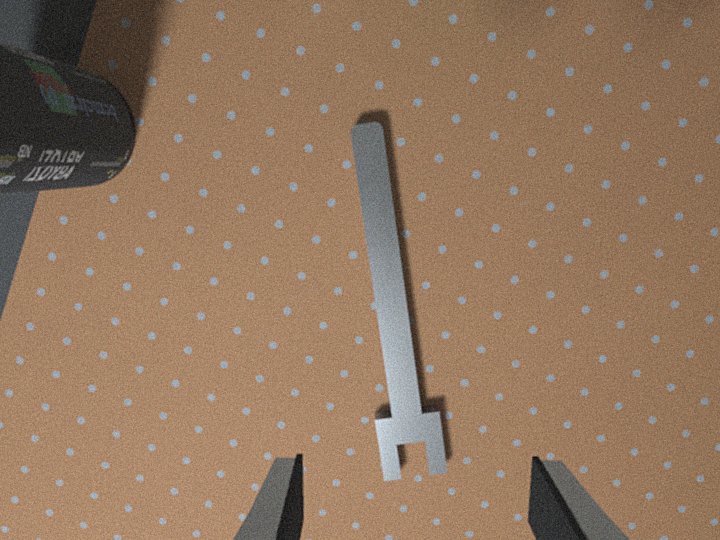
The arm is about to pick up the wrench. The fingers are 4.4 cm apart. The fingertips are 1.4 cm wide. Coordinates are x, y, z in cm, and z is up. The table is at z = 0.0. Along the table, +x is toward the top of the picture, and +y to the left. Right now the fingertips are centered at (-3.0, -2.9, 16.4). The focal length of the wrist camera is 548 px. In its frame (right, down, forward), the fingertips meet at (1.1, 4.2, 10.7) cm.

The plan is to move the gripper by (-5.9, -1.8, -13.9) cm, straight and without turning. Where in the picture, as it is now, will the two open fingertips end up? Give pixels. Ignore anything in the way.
(379, 428) and (474, 429)

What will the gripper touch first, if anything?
Nothing

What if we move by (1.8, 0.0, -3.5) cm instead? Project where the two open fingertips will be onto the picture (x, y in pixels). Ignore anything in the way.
(318, 339) and (493, 340)
